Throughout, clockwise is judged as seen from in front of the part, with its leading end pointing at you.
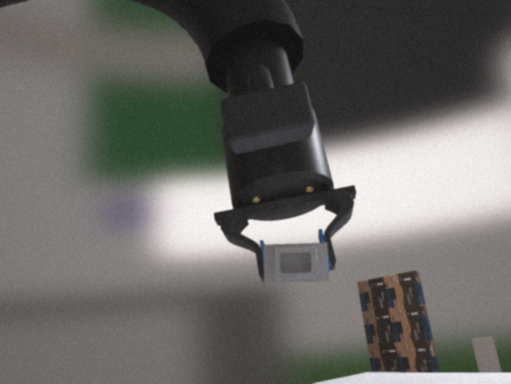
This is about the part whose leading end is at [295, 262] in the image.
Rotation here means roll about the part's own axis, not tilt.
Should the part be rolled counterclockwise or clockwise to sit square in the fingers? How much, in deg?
9° counterclockwise
